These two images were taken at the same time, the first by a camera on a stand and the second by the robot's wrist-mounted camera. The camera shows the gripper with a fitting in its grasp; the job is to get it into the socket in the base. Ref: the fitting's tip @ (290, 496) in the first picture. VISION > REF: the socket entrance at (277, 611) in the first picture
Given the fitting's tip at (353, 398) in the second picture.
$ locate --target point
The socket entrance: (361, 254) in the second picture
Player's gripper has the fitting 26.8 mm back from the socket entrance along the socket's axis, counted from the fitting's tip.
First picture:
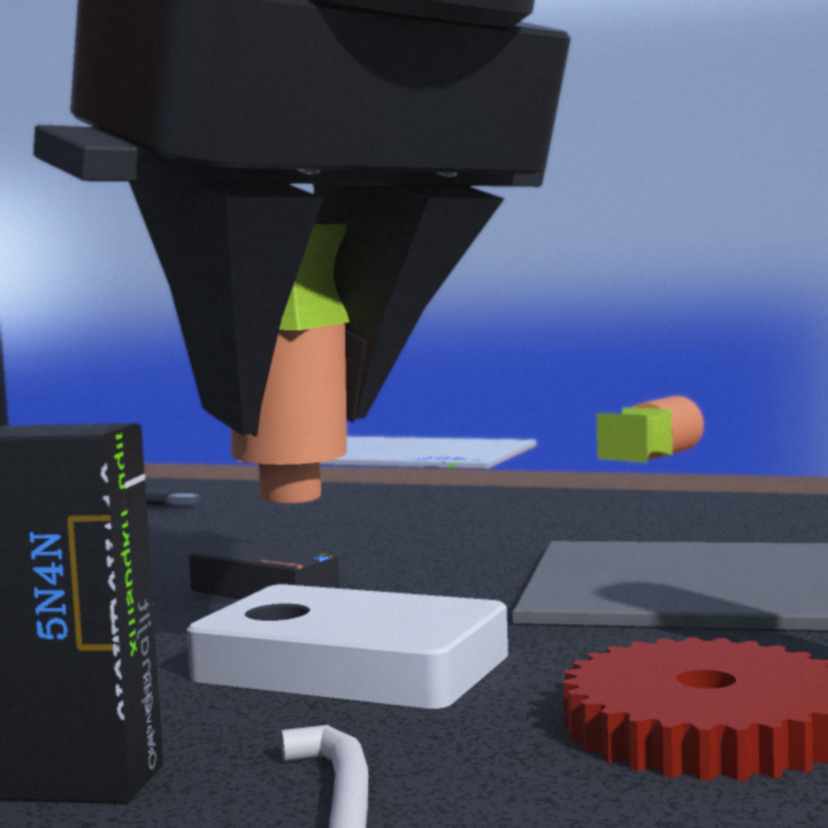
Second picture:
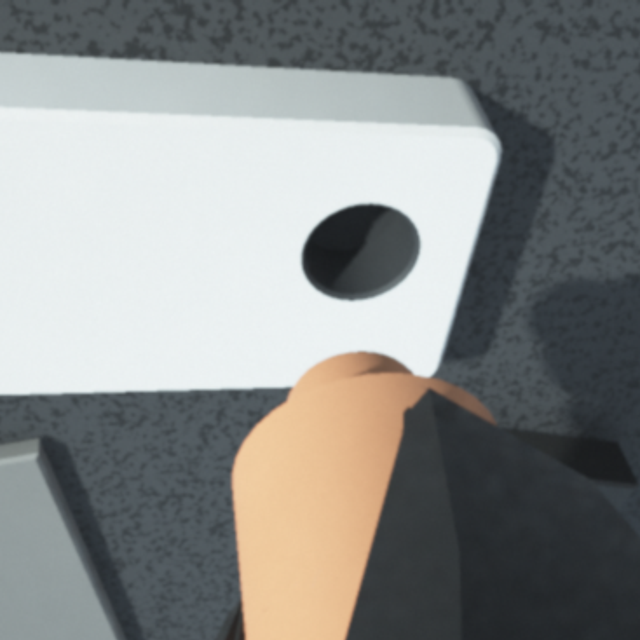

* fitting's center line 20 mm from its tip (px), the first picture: (288, 405)
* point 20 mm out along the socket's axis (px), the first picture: (272, 523)
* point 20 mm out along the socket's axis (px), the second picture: (397, 370)
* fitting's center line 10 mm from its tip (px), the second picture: (369, 475)
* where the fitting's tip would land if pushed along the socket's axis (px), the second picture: (309, 232)
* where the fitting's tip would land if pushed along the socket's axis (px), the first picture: (296, 617)
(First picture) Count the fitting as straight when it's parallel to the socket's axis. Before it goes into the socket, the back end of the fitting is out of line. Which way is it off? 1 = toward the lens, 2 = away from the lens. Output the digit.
1
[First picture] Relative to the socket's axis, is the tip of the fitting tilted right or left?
left
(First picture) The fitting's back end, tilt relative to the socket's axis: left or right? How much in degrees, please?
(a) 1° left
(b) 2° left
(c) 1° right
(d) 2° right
d
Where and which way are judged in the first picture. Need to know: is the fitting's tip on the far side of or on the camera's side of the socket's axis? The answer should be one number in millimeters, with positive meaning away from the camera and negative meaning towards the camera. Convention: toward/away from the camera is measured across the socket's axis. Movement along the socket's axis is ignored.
-6.0
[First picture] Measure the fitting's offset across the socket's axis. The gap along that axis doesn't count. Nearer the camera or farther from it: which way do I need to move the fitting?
Farther from it.
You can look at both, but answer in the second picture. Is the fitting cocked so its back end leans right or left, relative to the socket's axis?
left
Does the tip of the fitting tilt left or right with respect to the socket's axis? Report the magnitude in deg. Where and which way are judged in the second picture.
2° right
